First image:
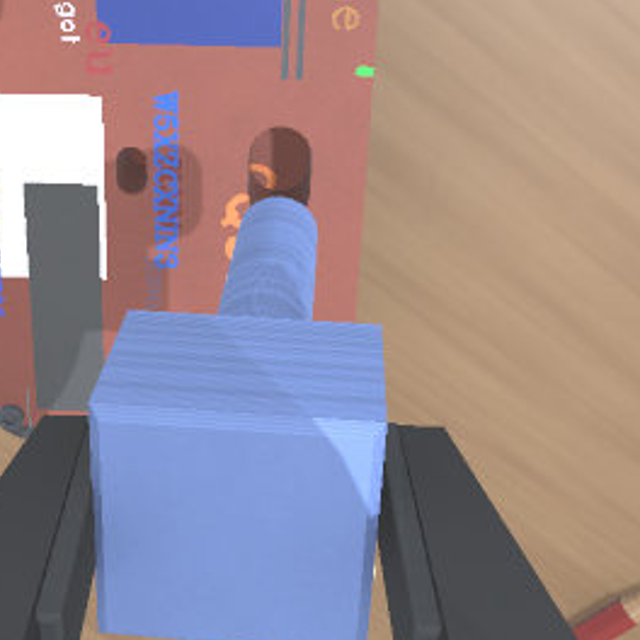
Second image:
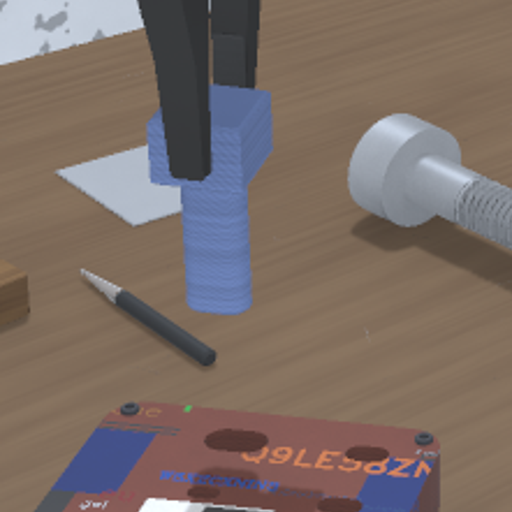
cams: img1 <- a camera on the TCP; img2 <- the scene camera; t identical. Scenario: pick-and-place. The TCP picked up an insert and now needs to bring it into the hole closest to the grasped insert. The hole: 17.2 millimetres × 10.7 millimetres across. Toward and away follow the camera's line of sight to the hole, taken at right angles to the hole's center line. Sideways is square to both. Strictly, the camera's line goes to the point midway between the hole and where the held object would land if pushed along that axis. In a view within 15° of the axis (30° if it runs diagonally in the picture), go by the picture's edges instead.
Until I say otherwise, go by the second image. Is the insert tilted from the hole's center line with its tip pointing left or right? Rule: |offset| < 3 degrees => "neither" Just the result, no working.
neither
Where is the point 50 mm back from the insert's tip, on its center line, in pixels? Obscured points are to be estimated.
(211, 145)
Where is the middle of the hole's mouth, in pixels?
(236, 440)
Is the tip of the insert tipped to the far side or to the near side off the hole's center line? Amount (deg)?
Far side, 3 degrees
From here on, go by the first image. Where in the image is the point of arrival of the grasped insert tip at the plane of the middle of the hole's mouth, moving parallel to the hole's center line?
(279, 157)
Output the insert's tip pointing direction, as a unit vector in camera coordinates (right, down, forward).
[0.11, -0.42, 0.90]
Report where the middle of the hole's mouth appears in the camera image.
(279, 175)
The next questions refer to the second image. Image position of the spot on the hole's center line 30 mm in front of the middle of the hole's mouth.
(233, 349)
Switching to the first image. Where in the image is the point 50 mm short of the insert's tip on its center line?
(244, 460)
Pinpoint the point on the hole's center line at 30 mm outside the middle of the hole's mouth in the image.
(278, 239)
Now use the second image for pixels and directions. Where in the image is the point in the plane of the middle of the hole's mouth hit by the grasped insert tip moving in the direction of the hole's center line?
(224, 439)
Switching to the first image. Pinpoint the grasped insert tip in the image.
(277, 254)
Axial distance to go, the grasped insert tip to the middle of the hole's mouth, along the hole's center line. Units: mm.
43.8 mm
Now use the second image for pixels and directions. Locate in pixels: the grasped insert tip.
(219, 304)
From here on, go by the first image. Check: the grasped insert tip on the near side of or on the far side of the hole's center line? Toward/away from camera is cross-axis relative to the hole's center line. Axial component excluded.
Near side
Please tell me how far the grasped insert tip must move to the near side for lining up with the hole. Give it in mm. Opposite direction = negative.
-3.3
